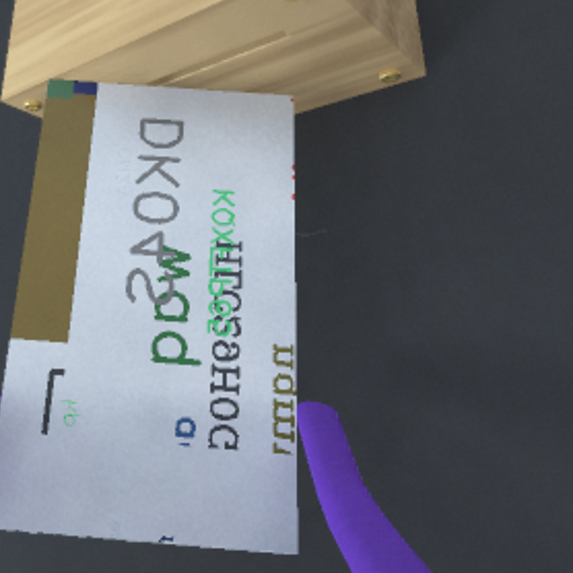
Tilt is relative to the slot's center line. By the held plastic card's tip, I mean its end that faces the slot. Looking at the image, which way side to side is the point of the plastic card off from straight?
Right
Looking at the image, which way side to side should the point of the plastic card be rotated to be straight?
Left
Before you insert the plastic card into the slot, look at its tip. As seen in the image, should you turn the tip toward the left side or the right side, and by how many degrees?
The left side, 2 degrees
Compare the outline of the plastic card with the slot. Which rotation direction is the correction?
Counterclockwise
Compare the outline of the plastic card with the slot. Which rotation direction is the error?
Clockwise
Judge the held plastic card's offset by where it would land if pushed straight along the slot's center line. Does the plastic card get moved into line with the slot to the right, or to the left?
right
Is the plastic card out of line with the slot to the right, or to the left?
left
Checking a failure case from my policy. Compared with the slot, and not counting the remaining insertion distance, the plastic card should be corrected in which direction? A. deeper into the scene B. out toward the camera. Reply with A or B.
B
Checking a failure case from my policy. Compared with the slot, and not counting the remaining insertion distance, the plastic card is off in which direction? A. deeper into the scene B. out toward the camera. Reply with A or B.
A
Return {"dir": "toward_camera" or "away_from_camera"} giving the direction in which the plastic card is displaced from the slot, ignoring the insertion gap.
{"dir": "away_from_camera"}
